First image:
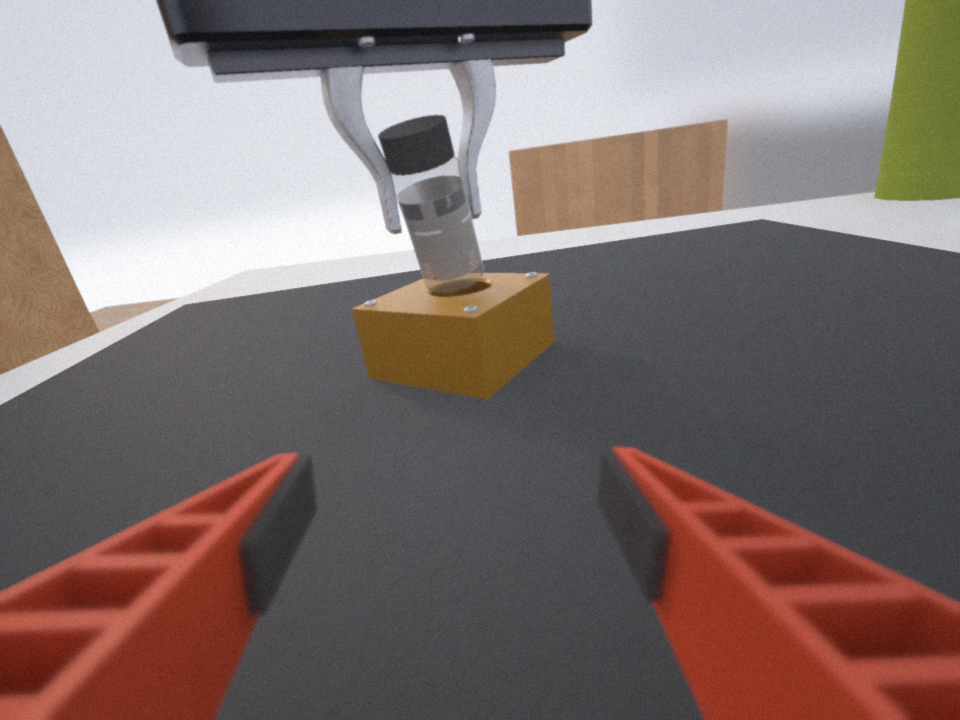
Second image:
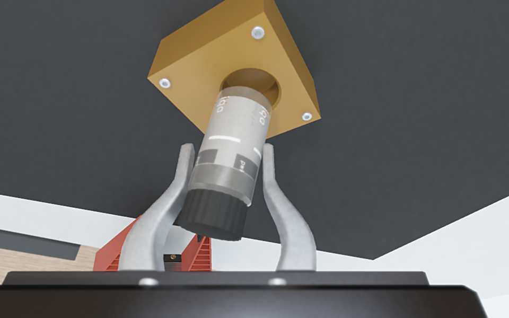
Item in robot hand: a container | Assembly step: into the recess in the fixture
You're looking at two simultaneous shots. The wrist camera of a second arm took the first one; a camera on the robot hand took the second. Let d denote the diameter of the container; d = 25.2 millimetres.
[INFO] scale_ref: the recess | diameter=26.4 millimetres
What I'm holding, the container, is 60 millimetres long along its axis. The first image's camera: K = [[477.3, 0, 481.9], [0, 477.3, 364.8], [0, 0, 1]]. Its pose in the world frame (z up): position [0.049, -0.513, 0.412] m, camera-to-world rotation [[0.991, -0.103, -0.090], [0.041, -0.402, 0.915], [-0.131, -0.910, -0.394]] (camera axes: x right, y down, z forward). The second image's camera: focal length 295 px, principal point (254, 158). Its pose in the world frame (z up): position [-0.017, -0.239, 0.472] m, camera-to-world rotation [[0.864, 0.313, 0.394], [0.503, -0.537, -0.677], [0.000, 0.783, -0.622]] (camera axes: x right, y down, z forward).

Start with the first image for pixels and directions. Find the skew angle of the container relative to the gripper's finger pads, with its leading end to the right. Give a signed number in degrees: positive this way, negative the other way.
11.9
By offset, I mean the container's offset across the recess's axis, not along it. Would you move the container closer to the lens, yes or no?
No
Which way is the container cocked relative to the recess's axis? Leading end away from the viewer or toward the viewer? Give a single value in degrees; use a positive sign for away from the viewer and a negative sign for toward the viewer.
15.6
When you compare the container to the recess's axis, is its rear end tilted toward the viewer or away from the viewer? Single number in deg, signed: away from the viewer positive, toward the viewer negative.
-15.6
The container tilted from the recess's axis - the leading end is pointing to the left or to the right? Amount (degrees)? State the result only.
right, 6.3 degrees
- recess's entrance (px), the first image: (460, 286)
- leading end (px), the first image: (455, 279)
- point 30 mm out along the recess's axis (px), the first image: (449, 213)
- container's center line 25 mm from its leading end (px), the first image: (439, 223)
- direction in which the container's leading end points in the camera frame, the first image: [0.21, 0.75, 0.63]
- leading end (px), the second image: (245, 102)
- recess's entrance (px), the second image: (250, 94)
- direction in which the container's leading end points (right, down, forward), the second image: [0.21, -0.88, 0.44]
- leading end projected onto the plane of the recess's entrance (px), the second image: (245, 96)
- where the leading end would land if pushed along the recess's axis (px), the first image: (456, 288)
